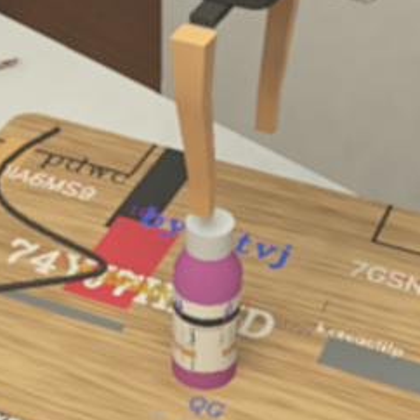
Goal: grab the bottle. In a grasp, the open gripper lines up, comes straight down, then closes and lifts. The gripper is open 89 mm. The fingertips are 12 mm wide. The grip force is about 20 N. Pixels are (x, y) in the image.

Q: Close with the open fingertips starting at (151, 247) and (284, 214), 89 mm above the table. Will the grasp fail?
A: Yes
